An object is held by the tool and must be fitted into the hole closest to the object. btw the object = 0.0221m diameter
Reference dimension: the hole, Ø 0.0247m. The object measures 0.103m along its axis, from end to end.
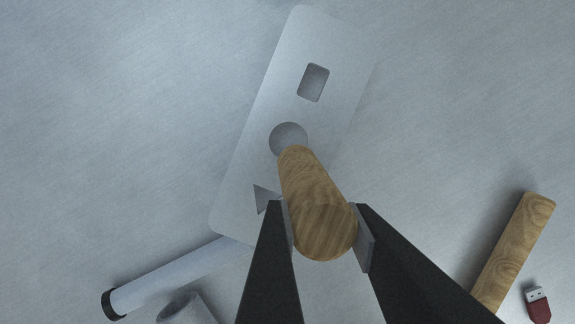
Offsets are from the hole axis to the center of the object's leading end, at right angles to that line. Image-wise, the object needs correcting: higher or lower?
Higher

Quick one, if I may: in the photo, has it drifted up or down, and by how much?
Down, 9.1 mm

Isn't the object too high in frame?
No

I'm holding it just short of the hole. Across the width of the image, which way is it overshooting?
To the right.

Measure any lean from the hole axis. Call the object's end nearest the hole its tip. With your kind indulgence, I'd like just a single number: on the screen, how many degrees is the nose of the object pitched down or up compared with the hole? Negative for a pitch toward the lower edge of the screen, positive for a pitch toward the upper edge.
+2.4°
